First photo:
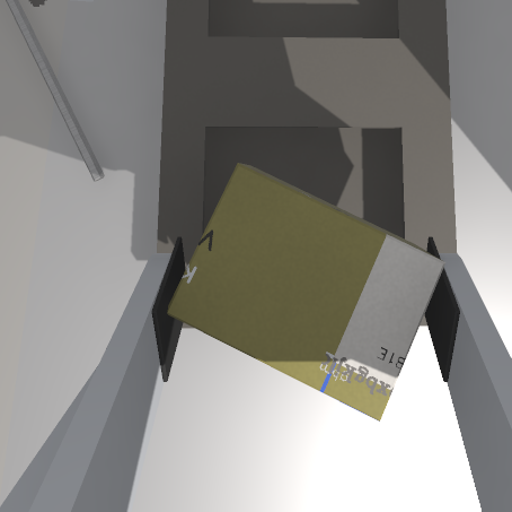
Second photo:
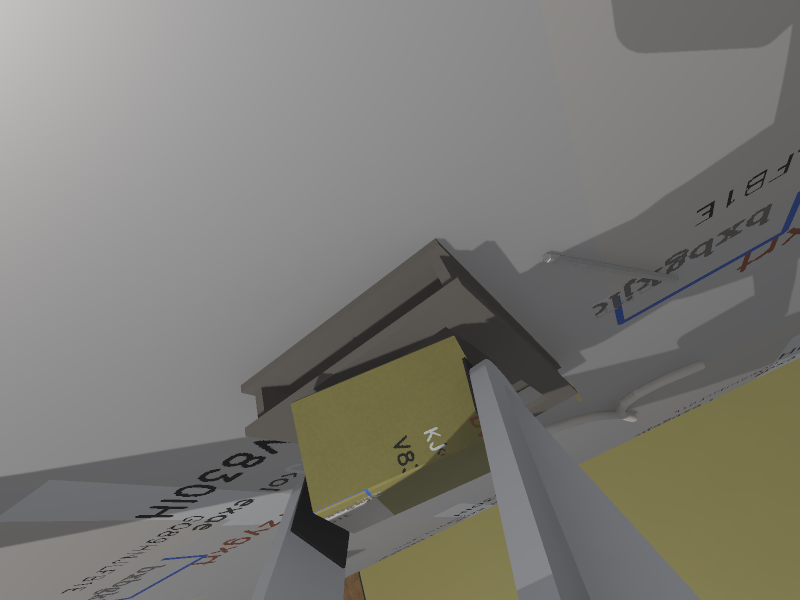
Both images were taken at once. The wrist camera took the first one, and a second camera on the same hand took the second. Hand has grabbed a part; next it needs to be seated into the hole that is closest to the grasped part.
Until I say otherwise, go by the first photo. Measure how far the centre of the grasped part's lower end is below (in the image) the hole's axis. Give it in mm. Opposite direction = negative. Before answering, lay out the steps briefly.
Leading end at (305, 263), hole at (304, 201)
Gap along the axis ≈ 4.2 mm
Pushed straight in, it lands at (304, 260)
Its miss has a component of 59.3 px toward the bottom of the picture
Scale that way ≈ 4.0 px/mm
Offset = 59.3 / 4.0 = 14.8 mm
Answer: 14.8
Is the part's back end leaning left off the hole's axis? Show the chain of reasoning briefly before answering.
Leading end at (305, 263)
20 mm back along its center line: (305, 280)
If it were straight, that would be at (309, 279)
The difference has a component of 3.4 px left
At about 4.84 px/mm, that's 3.4 / 4.84 = 0.7 mm
Its back end leans asin(0.7 / 20) = 2° that way, so its leading end points right
Answer: yes
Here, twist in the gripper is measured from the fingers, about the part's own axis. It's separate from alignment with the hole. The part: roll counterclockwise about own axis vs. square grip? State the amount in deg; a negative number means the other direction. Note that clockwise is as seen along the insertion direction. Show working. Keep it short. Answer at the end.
Across its leading end, its midline runs from (225, 224) to (386, 303)
Square in the fingers, that would run from (215, 263) to (394, 263)
So it's rolled about 25° clockwise
Answer: -25
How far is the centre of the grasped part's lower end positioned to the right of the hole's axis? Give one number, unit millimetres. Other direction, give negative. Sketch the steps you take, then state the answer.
Leading end at (305, 263), hole at (304, 201)
Gap along the axis ≈ 4.2 mm
Pushed straight in, it lands at (304, 260)
Its miss has a component of 0.0 px right
Scale that way ≈ 3.89 px/mm
Offset = 0.0 / 3.89 = 0.0 mm
Answer: 0.0
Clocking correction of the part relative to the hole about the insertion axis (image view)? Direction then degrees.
CCW 25 deg
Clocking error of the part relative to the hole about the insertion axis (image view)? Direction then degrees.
CW 25 deg
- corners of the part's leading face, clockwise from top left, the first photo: (252, 168), (411, 244), (361, 363), (197, 282)
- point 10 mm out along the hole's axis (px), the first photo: (306, 203)
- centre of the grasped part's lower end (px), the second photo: (385, 392)
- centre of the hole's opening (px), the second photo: (407, 390)
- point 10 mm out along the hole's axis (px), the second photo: (418, 418)
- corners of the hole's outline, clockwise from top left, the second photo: (306, 420), (445, 326), (498, 363), (380, 435)
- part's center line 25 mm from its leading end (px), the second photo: (417, 478)
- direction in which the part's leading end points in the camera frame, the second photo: [-0.34, -0.72, 0.61]
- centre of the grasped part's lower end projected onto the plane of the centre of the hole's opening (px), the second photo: (381, 380)
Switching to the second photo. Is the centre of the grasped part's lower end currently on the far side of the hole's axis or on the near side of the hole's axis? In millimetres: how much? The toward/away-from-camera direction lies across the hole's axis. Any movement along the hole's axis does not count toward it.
near side, 13.3 mm
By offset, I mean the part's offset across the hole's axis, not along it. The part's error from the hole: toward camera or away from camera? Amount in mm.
Toward camera, 13.3 mm.
